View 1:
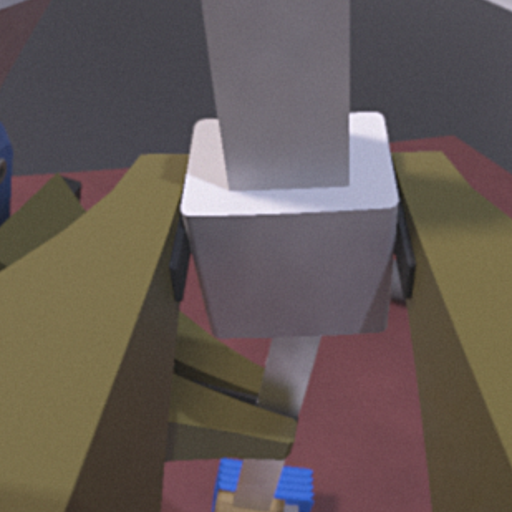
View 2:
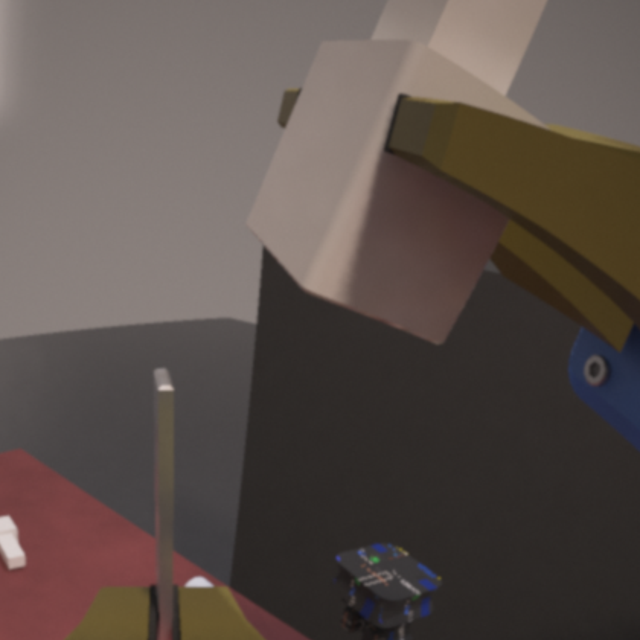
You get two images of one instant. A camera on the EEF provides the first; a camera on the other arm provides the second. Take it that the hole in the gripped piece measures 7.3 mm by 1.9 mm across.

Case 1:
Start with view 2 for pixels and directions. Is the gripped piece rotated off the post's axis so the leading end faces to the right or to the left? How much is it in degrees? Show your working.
Leading end at (336, 278)
20 mm back along its center line: (431, 71)
If it were straight, that would be at (342, 53)
The difference has a component of 82.8 px to the right
At about 11.99 px/mm, that's 82.8 / 11.99 = 6.9 mm
Its back end leans asin(6.9 / 20) = 20° that way, so its leading end points to the left
Answer: 20° left
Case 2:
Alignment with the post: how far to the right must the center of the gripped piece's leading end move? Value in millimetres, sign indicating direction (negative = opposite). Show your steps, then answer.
Leading end at (336, 278), post at (163, 376)
Gap along the axis ≈ 9.5 mm
Pushed straight on, it lands at (329, 383)
Its miss has a component of 166.8 px to the right
Scale that way ≈ 11.19 px/mm
Offset = 166.8 / 11.19 = 14.9 mm
Answer: -14.9
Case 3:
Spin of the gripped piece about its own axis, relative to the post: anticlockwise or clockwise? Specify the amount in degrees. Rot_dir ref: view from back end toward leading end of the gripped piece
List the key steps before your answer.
Across its leading end, its midline runs from (268, 252) to (397, 302)
Matched to the post, that would run from (266, 250) to (399, 304)
So it's rolled about 5° anticlockwise
Answer: 5° anticlockwise
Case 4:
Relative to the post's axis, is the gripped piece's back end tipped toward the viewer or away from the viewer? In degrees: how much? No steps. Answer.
9° toward
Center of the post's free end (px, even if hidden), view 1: (309, 287)
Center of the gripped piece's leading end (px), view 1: (298, 289)
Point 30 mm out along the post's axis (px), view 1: (358, 83)
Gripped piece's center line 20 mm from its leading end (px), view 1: (288, 155)
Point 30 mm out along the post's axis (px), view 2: (163, 42)
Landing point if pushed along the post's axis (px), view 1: (282, 351)
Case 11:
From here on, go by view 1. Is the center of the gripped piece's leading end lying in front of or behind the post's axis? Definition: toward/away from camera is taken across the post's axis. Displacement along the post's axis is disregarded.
In front
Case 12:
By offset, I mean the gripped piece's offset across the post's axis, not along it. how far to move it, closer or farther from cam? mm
farther, 14.9 mm
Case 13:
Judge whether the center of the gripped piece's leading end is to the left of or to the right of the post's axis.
Left
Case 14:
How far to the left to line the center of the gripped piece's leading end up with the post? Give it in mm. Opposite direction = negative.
-1.2
